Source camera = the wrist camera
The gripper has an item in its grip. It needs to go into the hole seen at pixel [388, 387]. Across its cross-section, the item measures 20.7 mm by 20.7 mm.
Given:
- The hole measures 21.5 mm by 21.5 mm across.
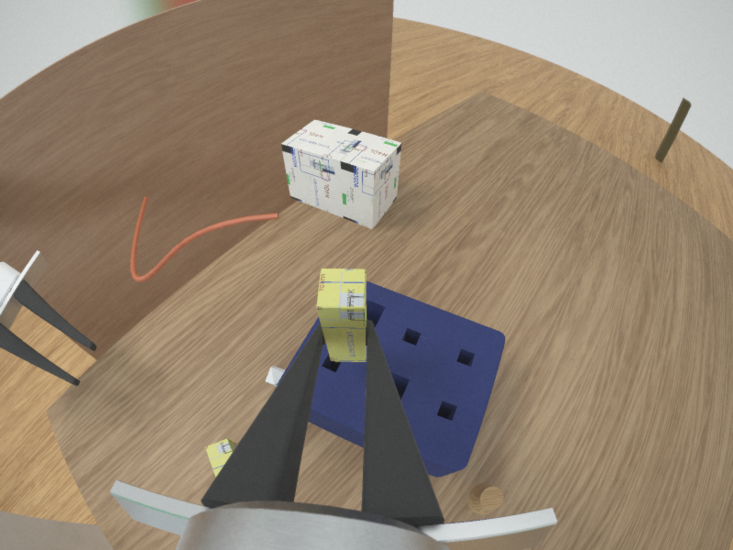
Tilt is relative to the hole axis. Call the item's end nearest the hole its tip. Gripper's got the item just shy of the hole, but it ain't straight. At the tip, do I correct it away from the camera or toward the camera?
Toward
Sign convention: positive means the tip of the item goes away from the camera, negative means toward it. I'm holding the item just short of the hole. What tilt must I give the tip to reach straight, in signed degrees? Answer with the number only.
-2
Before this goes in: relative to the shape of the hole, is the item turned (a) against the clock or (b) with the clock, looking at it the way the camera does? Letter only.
a
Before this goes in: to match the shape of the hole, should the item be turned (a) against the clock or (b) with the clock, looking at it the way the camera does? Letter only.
b
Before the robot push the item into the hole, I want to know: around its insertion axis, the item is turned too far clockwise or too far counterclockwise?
Too far counterclockwise
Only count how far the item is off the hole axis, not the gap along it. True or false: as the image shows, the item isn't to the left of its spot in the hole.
False
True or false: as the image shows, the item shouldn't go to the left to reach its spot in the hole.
True
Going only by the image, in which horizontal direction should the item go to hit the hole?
Rightward
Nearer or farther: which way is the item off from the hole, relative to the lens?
Farther
